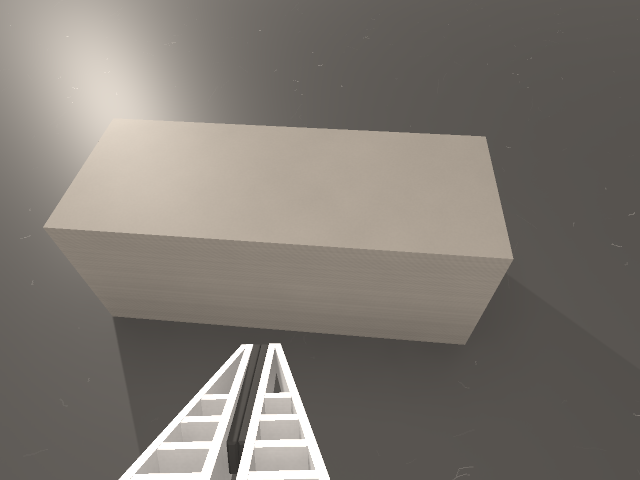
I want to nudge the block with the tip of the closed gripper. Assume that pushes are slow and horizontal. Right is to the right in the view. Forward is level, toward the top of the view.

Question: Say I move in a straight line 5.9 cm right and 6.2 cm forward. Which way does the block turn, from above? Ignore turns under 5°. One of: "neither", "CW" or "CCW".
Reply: CCW

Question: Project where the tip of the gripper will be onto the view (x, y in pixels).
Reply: [423, 208]
